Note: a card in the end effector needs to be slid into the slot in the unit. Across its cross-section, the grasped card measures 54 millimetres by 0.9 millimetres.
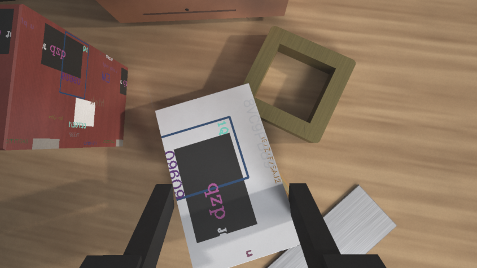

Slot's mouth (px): (188, 12)
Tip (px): (202, 96)
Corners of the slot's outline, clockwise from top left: (142, 13), (235, 9), (235, 11), (143, 15)
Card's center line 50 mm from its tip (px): (228, 186)
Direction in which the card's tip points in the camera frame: [-0.29, -0.92, 0.25]
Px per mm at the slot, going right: 1.7
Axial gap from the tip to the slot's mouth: 49.9 mm
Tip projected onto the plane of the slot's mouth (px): (202, 11)
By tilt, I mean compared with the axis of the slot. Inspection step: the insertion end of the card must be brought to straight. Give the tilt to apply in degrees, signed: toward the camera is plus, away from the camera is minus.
10°
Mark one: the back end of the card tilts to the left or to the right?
right
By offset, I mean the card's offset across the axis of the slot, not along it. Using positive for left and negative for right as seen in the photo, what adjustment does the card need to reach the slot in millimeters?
+8.0 mm
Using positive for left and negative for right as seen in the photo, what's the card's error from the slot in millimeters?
-8.0 mm
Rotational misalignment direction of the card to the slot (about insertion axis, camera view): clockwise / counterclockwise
clockwise
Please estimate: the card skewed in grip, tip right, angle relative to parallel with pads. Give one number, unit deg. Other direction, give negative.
-16
